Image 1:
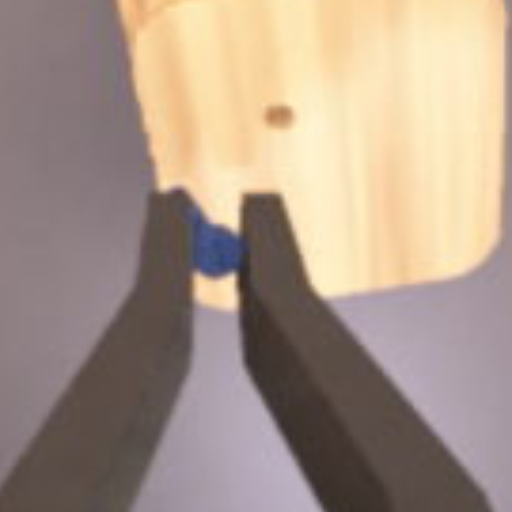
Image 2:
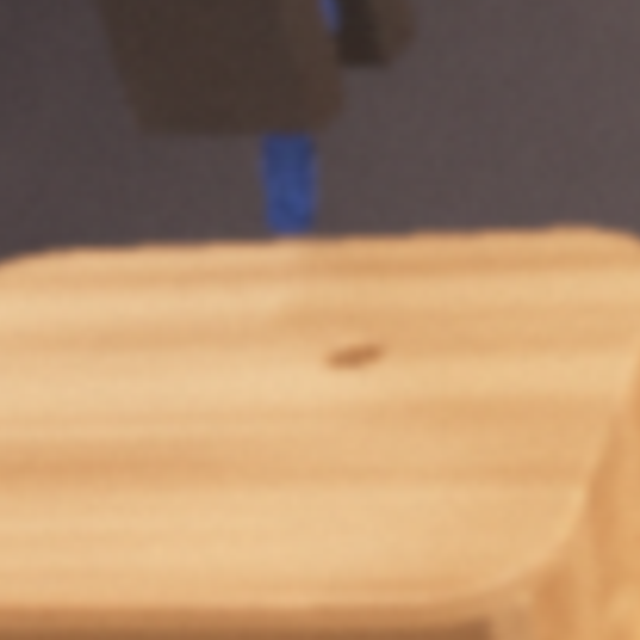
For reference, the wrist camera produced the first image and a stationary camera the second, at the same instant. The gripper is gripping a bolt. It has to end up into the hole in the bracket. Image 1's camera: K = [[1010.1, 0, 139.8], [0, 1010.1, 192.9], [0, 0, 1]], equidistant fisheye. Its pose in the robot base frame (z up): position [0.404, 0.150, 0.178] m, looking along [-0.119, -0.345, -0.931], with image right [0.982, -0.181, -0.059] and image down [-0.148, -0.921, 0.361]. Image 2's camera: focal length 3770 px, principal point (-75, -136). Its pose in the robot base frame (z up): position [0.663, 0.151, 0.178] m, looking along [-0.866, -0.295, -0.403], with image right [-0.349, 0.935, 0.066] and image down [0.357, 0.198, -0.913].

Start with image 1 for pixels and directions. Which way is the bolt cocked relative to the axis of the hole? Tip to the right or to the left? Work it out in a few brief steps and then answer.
Tip at (176, 195)
20 mm back along its center line: (211, 246)
If it were straight, that would be at (180, 280)
The difference has a component of 35.5 px to the right
At about 6.89 px/mm, that's 35.5 / 6.89 = 5.2 mm
Its rear end leans asin(5.2 / 20) = 15° that way, so its tip points to the left
Answer: Left
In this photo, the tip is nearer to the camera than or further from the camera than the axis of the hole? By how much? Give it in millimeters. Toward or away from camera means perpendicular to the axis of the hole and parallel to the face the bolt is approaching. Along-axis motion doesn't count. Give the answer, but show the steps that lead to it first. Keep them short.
Image 1: tip at (176, 195), hole at (279, 118)
Image 2: tip at (290, 220), hole at (353, 353)
Let g be the gap along the axis, d the offset away from image 1's camera, and s the offset to the right in image 1
s ≈ -17.6 mm
In image 1 it looks 9.1 mm out along the axis: 0.57 g + 0.82 d + 0.08 s = 9.1
In image 2 it looks 11.9 mm out along the axis: 0.9 g + 0.17 d - 0.4 s = 11.9
Solving: g = 3.4 mm, d = 10.4 mm
Answer: 10.4 mm further
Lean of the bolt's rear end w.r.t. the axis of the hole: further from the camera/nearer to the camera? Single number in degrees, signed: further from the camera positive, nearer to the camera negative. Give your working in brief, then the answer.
Tip at (176, 195)
20 mm back along its center line: (211, 246)
If it were straight, that would be at (180, 280)
The difference has a component of 25.3 px nearer to the camera
At about 5.1 px/mm, that's 25.3 / 5.1 = 5.0 mm
Its rear end leans asin(5.0 / 20) = 14° that way, so its tip points further from the camera
Answer: -14
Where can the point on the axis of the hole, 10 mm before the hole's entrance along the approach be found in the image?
(286, 156)
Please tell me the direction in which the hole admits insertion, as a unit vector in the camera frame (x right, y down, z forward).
[0.00, -0.62, 0.79]
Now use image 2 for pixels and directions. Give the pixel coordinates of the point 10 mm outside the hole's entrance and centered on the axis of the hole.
(330, 240)
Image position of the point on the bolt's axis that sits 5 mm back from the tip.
(289, 176)
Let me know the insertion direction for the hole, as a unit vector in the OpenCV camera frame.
[0.22, 0.93, 0.30]
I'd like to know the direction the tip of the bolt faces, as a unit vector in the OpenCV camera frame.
[0.08, 0.79, 0.60]
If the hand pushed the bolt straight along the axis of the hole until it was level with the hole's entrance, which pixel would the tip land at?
(298, 256)
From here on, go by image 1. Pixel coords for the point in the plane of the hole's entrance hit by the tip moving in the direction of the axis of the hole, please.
(176, 183)
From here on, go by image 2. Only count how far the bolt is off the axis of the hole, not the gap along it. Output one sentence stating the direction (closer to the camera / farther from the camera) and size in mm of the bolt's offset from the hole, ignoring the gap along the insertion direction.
The bolt is 20.3 mm farther from the camera.
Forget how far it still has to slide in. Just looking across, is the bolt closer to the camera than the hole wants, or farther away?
farther away
